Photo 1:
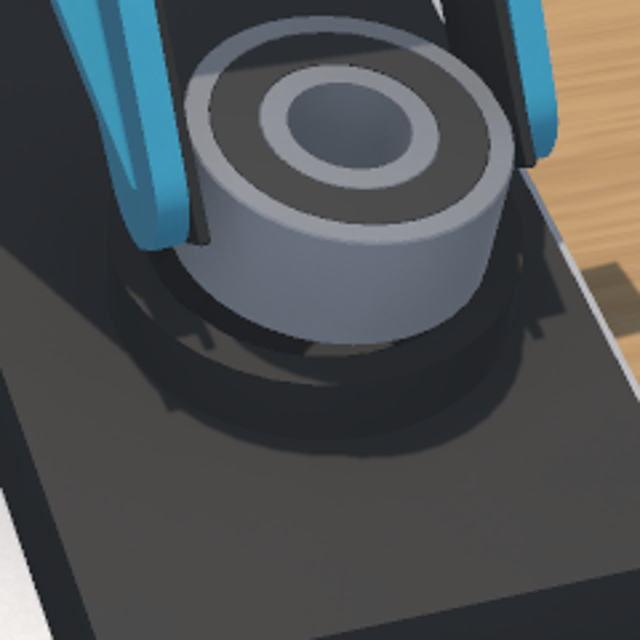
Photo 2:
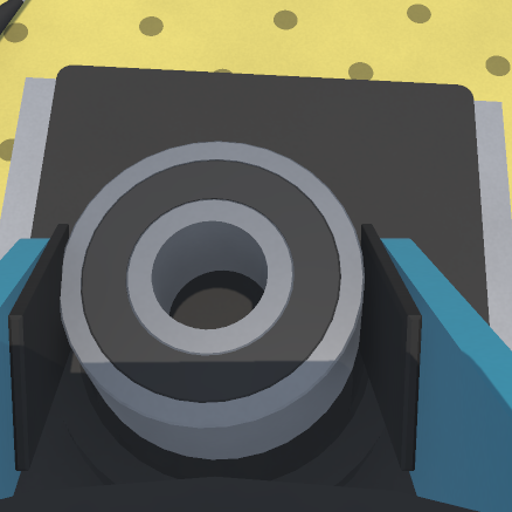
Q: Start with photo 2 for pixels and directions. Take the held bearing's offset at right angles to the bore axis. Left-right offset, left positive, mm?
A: 0.8 mm
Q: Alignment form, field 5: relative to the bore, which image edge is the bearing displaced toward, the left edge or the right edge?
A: Left edge
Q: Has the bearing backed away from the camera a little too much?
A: Yes
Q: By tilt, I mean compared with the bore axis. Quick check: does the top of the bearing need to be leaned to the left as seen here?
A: No.
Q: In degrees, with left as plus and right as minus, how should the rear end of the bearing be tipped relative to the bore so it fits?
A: -5°
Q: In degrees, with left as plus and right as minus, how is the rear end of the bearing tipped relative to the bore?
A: +5°
